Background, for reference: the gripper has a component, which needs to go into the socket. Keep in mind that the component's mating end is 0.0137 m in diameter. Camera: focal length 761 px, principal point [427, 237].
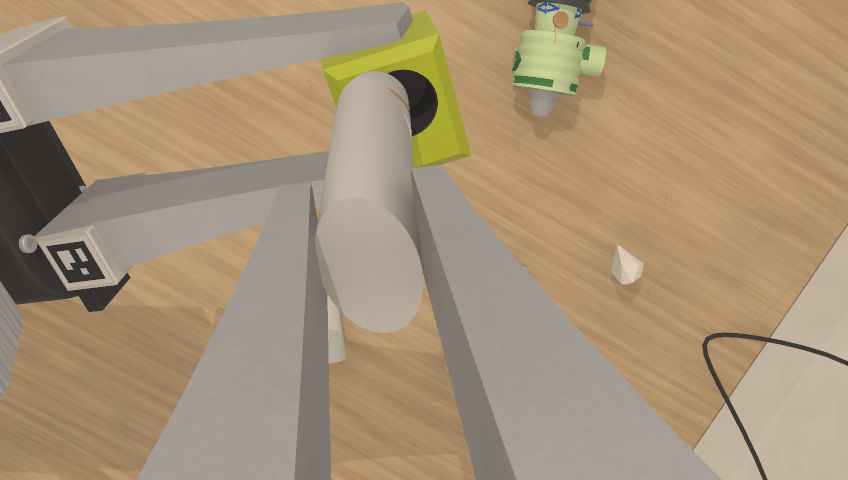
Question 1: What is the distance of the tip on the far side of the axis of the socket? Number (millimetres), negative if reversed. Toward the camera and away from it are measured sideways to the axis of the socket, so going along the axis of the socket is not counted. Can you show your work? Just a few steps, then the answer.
Tip at [375, 103], socket at [402, 104]
Gap along the axis ≈ 2.6 mm
Pushed straight in, it lands at [374, 99]
Its miss has a component of 12.6 px toward the camera
Scale that way ≈ 4.63 px/mm
Offset = 12.6 / 4.63 = 2.7 mm
=> -2.7
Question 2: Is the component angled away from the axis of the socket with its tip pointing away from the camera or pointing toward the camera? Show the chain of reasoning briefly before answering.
If it were straight, the component would be seen about 19° from end-on
It's seen about 18° from end-on
Its rear end leans 19 - 18 = 1° toward the camera, so its tip points away from the camera
=> away
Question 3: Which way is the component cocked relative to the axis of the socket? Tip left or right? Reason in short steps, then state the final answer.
Tip at [375, 103]
50 mm back along its center line: [371, 212]
If it were straight, that would be at [399, 215]
The difference has a component of 26.1 px left
At about 6.85 px/mm, that's 26.1 / 6.85 = 3.8 mm
Its rear end leans asin(3.8 / 50) = 4° that way, so its tip points right
=> right
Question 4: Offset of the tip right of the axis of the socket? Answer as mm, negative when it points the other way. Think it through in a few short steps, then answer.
Tip at [375, 103], socket at [402, 104]
Gap along the axis ≈ 2.6 mm
Pushed straight in, it lands at [374, 99]
Its miss has a component of 26.0 px left
Scale that way ≈ 4.83 px/mm
Offset = 26.0 / 4.83 = 5.4 mm
=> -5.4
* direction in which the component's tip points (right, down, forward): [-0.05, -0.47, 0.88]
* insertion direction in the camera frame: [-0.13, -0.48, 0.87]
